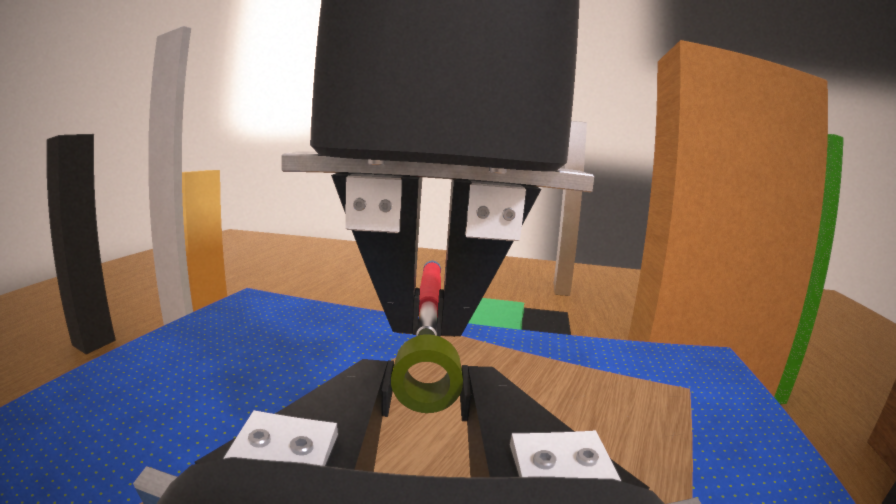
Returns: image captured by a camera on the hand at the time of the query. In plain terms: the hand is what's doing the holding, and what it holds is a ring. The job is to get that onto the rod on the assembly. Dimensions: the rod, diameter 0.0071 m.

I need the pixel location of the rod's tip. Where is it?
(426, 336)
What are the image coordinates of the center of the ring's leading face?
(427, 364)
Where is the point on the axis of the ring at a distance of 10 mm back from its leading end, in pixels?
(427, 379)
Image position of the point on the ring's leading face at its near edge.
(430, 334)
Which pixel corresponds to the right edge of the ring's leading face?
(460, 366)
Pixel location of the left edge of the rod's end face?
(417, 335)
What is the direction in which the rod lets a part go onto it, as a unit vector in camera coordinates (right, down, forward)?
[-0.04, -0.15, 0.99]
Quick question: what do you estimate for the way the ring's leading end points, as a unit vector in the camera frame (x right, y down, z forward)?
[-0.04, -0.15, 0.99]
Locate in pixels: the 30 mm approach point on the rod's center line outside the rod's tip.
(423, 374)
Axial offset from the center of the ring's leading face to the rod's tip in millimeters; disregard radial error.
20.5 mm
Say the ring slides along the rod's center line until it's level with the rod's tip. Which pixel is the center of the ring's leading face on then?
(429, 339)
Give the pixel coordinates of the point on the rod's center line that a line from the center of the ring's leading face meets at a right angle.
(424, 360)
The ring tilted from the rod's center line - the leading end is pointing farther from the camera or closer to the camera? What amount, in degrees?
farther, 0.2°
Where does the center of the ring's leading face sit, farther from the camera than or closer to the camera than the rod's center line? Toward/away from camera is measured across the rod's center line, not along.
farther
